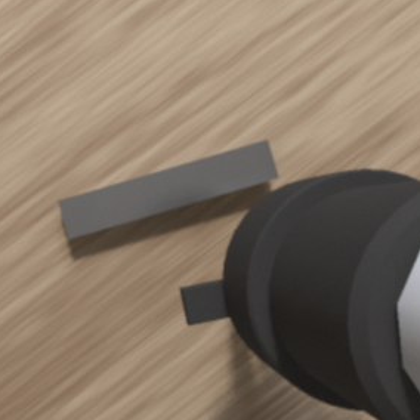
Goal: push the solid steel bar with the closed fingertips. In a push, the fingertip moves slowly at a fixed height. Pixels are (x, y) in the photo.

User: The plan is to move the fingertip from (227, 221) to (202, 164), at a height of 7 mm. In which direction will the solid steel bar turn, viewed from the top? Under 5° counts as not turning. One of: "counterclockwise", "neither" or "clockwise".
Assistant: counterclockwise
